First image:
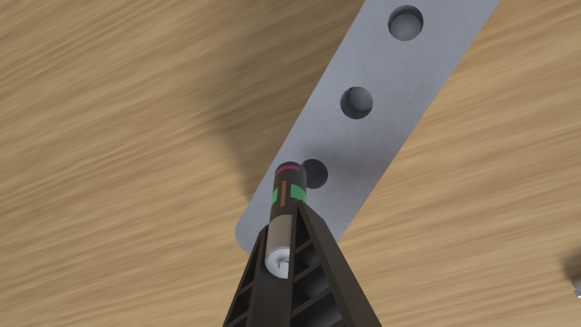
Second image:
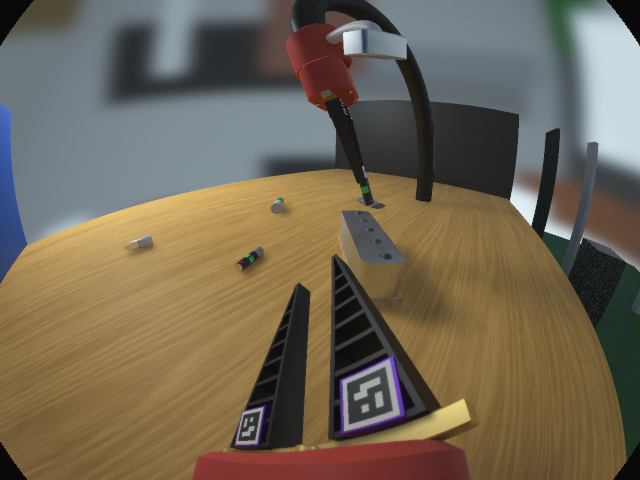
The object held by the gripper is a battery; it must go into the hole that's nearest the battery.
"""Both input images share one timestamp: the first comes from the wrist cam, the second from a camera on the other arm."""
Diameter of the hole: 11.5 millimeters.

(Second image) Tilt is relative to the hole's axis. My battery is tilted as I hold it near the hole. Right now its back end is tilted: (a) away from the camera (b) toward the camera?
a
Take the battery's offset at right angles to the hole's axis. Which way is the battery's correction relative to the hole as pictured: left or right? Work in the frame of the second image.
Left
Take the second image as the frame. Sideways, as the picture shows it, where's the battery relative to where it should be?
Too far right
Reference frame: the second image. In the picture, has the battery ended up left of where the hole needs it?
No
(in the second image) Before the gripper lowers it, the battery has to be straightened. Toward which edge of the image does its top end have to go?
Right
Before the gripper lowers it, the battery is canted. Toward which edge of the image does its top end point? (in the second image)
Left
